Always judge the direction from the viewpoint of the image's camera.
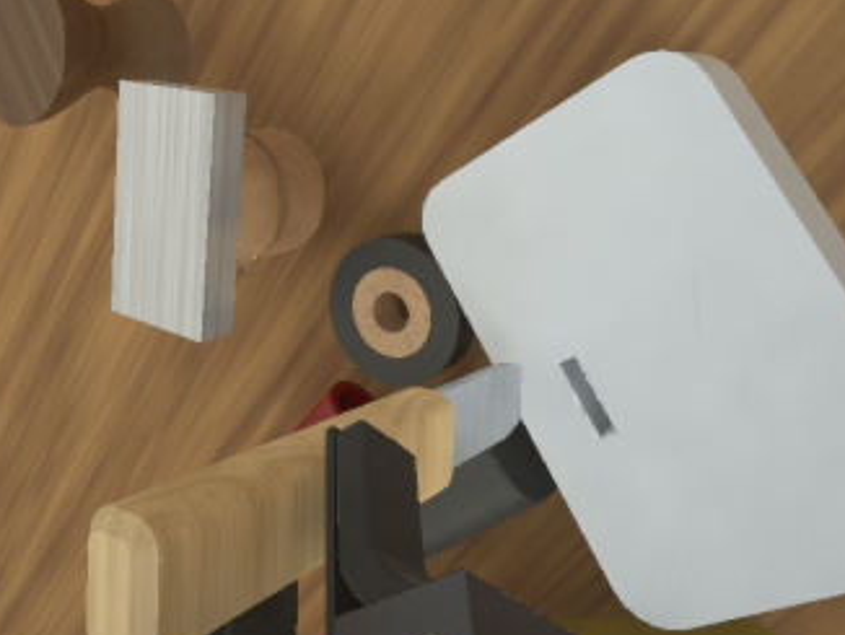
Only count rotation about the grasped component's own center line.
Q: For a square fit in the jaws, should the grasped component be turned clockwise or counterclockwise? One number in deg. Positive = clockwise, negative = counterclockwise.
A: -33
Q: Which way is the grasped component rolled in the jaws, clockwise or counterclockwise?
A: clockwise
